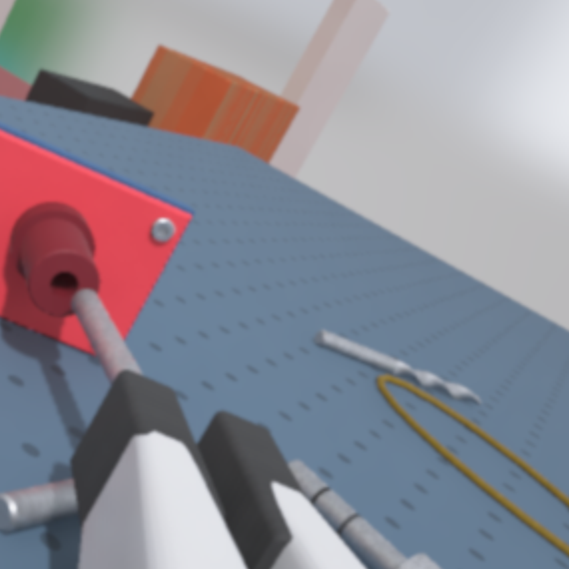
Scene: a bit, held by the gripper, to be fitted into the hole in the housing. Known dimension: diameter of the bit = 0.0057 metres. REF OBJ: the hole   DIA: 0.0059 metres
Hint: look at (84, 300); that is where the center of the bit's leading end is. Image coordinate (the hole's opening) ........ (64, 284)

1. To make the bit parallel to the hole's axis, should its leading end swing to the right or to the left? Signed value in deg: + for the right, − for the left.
5
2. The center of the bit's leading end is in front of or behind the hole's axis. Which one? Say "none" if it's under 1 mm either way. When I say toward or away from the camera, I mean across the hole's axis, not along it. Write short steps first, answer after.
Leading end at (84, 300), hole at (64, 284)
Gap along the axis ≈ 4.2 mm
Pushed straight in, it lands at (81, 292)
Its miss has a component of 12.4 px away from the viewer
Scale that way ≈ 4.42 px/mm
Offset = 12.4 / 4.42 = 2.8 mm
=> behind
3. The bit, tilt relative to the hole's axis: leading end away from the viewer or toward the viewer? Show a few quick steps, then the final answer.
Leading end at (84, 300)
20 mm back along its center line: (112, 352)
If it were straight, that would be at (100, 348)
The difference has a component of 8.2 px away from the viewer
At about 4.92 px/mm, that's 8.2 / 4.92 = 1.7 mm
Its tail end leans asin(1.7 / 20) = 5° that way, so its leading end points toward the viewer
=> toward
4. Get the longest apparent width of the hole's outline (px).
29 px
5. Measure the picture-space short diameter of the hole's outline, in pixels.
26 px
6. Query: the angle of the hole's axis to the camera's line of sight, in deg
25 degrees
